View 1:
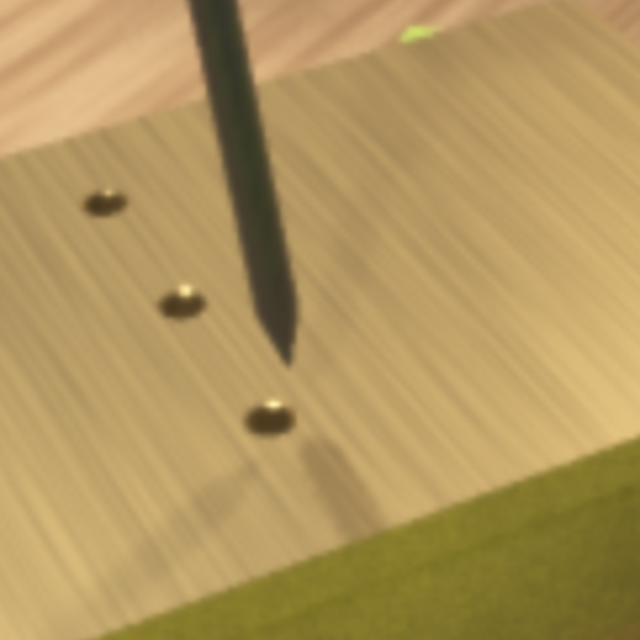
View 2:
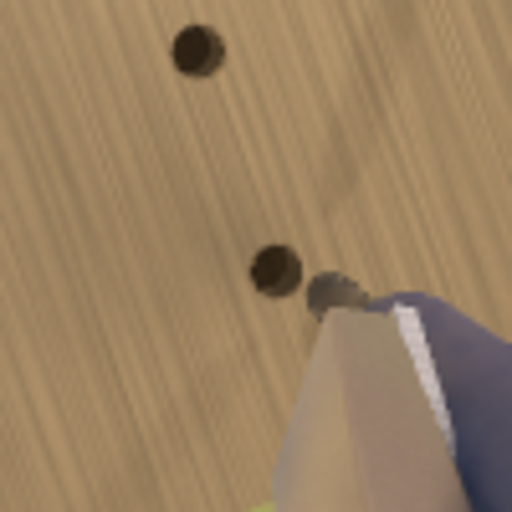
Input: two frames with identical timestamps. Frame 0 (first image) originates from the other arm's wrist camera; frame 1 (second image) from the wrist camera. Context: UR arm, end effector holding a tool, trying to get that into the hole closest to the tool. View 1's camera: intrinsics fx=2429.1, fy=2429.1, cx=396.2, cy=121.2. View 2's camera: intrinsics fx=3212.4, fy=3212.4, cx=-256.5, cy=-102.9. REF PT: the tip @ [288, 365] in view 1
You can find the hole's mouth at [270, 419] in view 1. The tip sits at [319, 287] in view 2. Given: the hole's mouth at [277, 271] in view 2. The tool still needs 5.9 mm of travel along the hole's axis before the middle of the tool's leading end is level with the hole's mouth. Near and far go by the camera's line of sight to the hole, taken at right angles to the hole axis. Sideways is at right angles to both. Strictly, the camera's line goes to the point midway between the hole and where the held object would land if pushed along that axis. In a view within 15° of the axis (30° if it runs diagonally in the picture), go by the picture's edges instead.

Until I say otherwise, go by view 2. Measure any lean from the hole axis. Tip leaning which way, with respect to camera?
Away from the camera.

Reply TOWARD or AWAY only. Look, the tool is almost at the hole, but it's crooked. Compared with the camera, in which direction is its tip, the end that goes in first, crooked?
AWAY

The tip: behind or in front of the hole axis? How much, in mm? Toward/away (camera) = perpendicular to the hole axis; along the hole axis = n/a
behind, 1.7 mm

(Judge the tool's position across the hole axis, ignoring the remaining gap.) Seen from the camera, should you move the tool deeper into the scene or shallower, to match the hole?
Shallower
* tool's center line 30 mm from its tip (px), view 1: [223, 55]
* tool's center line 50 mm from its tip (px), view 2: [434, 381]
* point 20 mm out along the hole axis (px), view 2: [347, 311]
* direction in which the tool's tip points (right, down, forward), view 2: [0.04, 0.01, 1.00]
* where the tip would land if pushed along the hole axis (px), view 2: [300, 276]
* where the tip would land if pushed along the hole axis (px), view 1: [291, 419]

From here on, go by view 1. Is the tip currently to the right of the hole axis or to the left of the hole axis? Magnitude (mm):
right, 1.8 mm
